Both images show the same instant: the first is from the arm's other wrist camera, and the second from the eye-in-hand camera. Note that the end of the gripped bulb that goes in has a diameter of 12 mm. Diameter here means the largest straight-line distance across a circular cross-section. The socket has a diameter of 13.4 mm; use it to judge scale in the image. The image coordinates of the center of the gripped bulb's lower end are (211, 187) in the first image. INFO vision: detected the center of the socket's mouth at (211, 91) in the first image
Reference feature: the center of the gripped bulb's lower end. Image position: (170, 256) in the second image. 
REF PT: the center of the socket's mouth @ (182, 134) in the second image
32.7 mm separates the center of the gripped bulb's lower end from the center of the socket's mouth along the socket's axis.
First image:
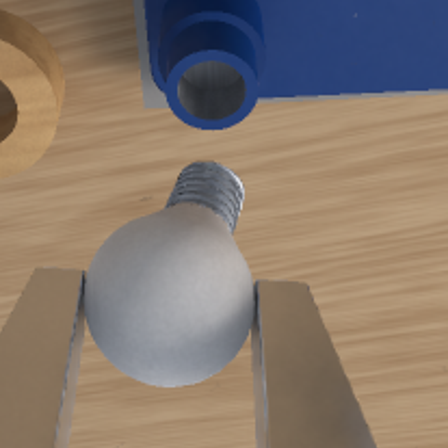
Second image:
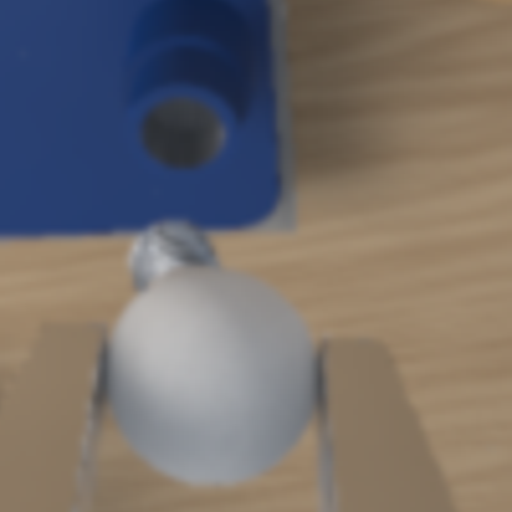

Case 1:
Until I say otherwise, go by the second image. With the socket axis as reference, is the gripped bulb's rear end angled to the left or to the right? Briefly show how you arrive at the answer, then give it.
Leading end at (170, 256)
30 mm back along its center line: (216, 389)
If it were straight, that would be at (156, 407)
The difference has a component of 58.1 px to the right
At about 8.48 px/mm, that's 58.1 / 8.48 = 6.9 mm
Its rear end leans asin(6.9 / 30) = 13° that way, so its leading end points to the left
=> right
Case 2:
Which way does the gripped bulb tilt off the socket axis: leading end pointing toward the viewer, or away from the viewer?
away
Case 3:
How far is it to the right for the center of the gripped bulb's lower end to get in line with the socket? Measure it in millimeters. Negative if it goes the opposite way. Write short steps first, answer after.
Leading end at (170, 256), socket at (182, 134)
Gap along the axis ≈ 32.7 mm
Pushed straight in, it lands at (182, 134)
Its miss has a component of 0.7 px to the right
Scale that way ≈ 6.27 px/mm
Offset = 0.7 / 6.27 = 0.1 mm
=> -0.1
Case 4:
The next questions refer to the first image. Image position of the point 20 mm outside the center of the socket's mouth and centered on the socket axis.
(212, 146)
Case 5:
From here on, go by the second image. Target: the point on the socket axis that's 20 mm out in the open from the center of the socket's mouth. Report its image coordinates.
(175, 204)
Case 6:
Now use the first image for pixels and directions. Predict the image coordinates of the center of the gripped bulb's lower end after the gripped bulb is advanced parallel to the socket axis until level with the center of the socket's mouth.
(211, 91)
